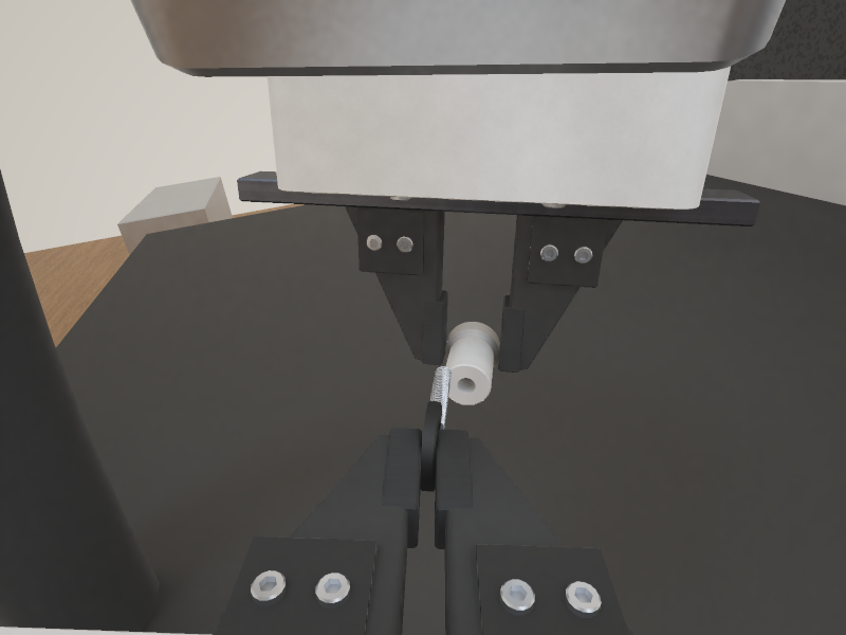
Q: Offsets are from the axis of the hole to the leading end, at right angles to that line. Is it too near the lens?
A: Yes
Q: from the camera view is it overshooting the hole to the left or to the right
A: to the left
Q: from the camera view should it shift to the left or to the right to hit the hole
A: to the right
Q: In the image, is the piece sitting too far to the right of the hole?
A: No
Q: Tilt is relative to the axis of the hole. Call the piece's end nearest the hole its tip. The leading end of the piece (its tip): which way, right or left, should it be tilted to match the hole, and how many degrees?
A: Right, 3°
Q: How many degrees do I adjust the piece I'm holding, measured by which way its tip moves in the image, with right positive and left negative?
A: 3°
